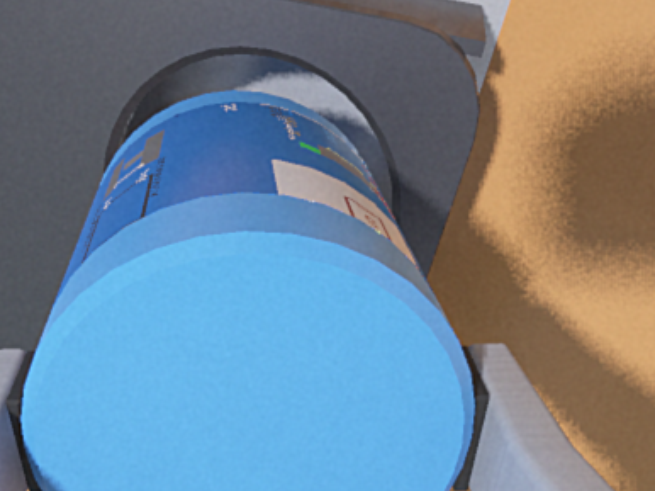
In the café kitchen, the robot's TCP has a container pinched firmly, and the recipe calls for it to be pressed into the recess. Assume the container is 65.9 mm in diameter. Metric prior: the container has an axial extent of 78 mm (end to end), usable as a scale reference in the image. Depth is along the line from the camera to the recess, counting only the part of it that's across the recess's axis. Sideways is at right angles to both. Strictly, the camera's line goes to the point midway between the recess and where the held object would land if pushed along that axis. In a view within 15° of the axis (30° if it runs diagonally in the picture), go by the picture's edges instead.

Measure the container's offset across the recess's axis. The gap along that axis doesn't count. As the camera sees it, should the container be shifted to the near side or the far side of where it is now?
the near side
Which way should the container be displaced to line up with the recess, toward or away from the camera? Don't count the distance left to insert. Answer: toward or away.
toward
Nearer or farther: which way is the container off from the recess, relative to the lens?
Farther
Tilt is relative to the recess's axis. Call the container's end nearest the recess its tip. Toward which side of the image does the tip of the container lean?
Left
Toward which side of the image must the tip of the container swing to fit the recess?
Right
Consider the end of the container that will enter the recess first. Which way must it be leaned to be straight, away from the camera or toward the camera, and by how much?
Toward the camera, 10°
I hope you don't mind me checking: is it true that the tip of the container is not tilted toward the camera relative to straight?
Yes
